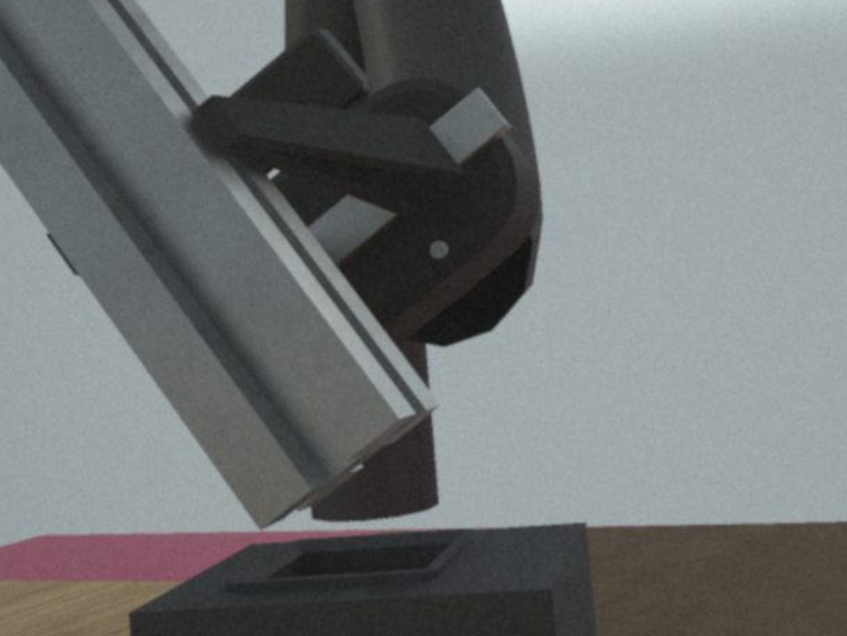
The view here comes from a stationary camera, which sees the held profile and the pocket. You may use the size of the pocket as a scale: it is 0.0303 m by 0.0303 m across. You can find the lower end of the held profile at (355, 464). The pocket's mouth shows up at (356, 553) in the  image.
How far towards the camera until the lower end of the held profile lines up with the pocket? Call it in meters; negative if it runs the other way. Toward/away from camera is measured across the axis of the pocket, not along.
-0.0141
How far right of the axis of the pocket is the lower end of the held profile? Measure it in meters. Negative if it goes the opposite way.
0.0011
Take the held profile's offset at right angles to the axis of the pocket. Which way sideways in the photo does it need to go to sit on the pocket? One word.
left
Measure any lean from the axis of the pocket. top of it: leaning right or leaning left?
left
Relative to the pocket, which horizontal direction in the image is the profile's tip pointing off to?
Right
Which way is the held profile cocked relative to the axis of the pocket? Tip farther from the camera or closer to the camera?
closer
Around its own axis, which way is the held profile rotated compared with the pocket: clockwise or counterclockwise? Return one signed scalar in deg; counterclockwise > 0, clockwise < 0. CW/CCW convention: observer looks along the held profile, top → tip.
0
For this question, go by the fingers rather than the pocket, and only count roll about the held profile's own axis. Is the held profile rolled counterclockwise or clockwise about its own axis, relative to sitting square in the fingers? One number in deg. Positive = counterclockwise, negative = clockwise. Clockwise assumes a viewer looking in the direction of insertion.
0
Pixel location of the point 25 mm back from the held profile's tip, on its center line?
(273, 351)
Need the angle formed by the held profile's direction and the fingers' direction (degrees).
90
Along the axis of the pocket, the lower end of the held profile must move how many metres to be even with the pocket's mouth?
0.0181 m
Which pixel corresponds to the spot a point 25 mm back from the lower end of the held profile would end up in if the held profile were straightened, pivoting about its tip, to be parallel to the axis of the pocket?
(344, 322)
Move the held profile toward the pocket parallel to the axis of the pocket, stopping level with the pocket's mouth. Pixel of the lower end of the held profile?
(364, 568)
